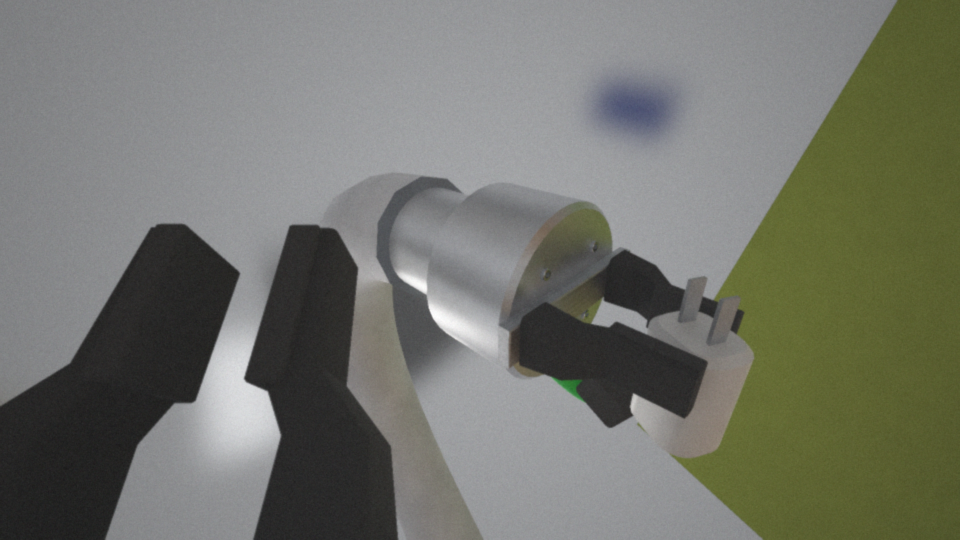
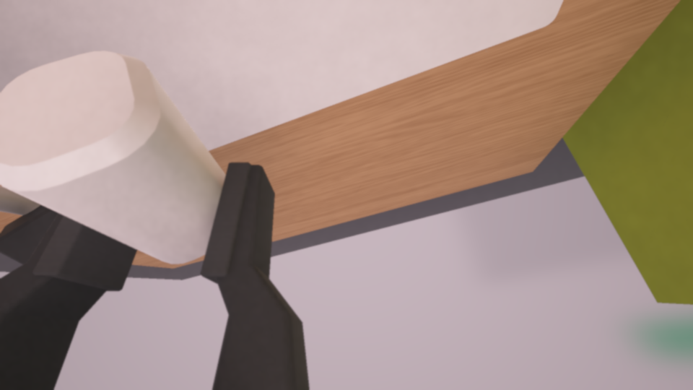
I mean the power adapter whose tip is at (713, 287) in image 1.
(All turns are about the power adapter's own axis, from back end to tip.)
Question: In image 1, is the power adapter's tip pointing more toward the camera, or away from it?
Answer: toward
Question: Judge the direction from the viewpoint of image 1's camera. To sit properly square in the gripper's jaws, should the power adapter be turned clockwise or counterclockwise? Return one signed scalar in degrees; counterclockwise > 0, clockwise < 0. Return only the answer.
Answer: 29.2
